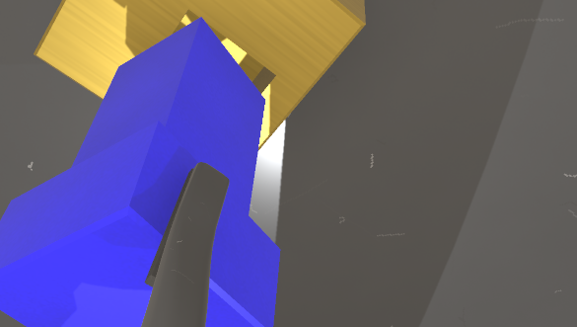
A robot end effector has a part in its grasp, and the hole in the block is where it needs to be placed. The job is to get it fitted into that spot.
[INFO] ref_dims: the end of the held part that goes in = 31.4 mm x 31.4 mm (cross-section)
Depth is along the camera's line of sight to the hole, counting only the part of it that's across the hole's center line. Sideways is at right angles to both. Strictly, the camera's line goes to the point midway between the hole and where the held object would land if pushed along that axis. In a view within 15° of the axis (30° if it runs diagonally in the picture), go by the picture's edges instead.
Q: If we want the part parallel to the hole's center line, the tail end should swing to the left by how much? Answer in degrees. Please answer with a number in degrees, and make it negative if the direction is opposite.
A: 5

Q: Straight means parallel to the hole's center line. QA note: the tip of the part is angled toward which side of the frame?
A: Left

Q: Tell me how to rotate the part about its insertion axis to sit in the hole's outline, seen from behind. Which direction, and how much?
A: Counterclockwise, 21 degrees

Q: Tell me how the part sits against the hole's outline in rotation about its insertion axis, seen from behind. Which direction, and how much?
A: Clockwise, 21 degrees

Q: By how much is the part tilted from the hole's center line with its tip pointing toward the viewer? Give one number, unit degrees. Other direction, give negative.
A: 8

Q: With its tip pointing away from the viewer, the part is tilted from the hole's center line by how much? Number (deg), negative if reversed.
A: -8

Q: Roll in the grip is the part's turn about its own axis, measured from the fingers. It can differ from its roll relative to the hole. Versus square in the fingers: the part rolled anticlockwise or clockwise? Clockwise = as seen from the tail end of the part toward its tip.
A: clockwise

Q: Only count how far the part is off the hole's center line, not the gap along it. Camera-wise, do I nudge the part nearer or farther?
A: farther

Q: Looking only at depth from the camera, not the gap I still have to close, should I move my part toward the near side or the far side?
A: Toward the far side.

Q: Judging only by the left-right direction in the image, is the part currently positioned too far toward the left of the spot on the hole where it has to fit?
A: Yes

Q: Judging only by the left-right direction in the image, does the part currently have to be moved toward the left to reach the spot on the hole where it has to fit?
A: No

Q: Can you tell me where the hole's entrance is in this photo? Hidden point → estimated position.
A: (205, 81)

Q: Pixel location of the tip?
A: (194, 82)

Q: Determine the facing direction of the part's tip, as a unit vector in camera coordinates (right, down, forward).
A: [0.00, -0.72, 0.69]

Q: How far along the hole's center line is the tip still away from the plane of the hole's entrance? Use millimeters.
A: 6 mm

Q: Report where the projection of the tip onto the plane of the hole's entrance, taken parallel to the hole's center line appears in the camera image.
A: (197, 74)

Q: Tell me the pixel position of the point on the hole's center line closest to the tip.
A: (202, 89)
